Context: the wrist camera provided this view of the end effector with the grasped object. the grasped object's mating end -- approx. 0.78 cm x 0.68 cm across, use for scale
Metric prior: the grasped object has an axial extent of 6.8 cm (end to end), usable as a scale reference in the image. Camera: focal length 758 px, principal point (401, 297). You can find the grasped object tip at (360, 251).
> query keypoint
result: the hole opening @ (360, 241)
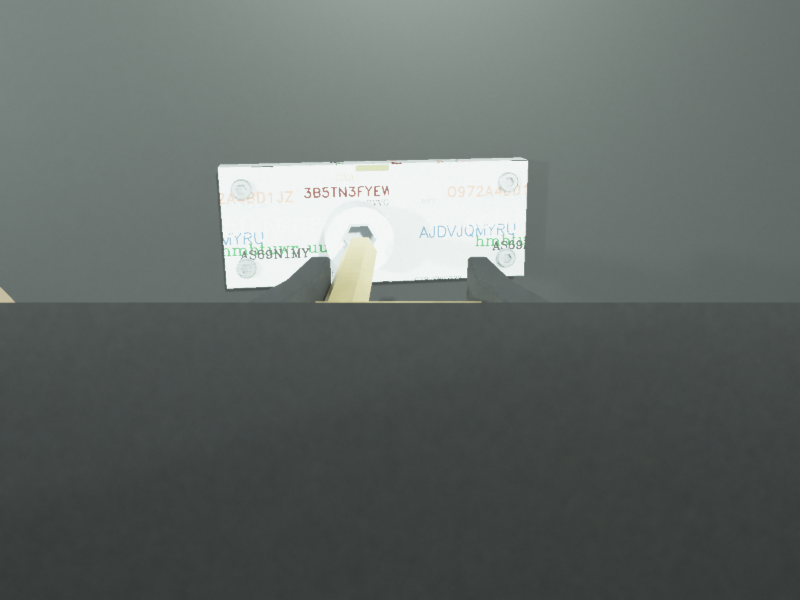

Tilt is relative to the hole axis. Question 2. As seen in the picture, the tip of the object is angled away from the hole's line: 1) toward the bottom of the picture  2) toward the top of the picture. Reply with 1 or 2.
1
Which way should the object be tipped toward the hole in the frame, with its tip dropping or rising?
rising
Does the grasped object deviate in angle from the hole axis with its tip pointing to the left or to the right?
right
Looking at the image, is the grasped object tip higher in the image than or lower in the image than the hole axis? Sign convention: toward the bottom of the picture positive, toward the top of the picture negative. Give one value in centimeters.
0.05
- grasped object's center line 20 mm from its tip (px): (355, 268)
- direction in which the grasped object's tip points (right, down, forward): [0.00, -0.24, 0.97]
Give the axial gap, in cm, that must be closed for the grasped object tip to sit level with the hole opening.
Can't tell exactly from nearly end-on: about 0.00 to 1.70 cm. A side view would help.
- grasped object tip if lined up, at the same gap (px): (363, 249)
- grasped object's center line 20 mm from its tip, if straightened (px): (368, 271)
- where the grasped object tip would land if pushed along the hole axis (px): (357, 243)
